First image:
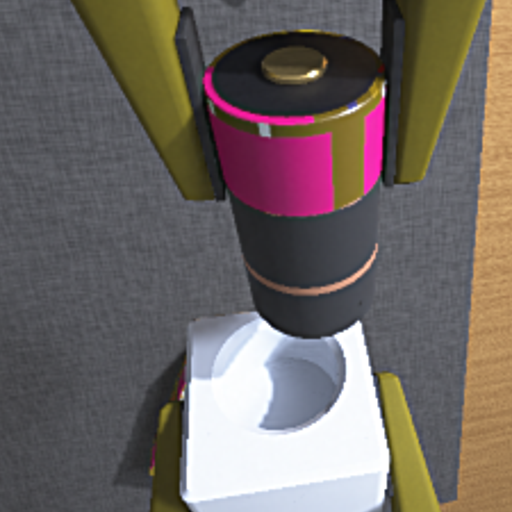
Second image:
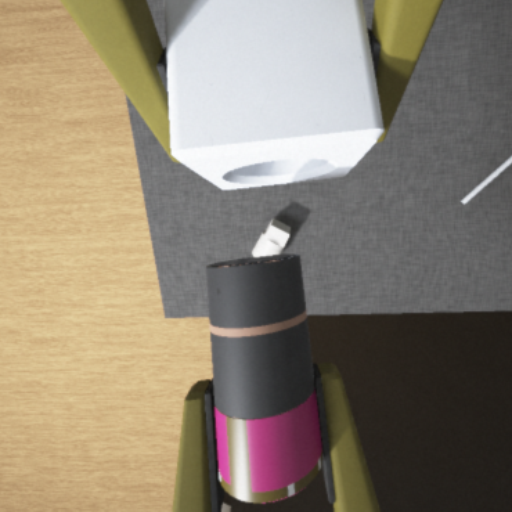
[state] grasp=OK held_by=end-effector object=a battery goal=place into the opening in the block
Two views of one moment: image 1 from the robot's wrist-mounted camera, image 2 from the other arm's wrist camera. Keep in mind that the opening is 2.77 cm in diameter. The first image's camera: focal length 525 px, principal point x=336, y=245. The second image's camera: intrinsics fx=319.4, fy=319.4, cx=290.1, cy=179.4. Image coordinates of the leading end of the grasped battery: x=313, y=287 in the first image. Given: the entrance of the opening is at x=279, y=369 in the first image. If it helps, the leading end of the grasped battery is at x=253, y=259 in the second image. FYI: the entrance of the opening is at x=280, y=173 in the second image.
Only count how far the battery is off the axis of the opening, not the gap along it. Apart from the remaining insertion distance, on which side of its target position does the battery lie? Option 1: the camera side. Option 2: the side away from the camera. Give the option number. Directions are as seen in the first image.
2

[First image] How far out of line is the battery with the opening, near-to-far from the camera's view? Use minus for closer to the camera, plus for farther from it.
+4.9 mm
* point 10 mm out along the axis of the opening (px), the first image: x=274, y=346
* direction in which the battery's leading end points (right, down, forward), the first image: [0.02, 0.68, 0.73]
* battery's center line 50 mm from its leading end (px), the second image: x=271, y=461
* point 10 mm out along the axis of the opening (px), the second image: x=284, y=209
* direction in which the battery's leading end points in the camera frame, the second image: [-0.11, -0.98, 0.17]
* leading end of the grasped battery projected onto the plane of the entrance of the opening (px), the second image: x=246, y=180
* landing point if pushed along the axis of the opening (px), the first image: x=318, y=344

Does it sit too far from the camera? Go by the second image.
Yes.

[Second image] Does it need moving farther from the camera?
No.

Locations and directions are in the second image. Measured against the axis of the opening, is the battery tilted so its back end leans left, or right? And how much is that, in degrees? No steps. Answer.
0 degrees
